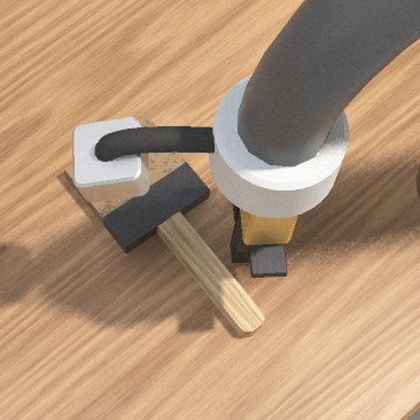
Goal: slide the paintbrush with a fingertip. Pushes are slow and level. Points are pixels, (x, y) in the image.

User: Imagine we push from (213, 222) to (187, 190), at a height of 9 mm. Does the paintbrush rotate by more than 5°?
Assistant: Yes
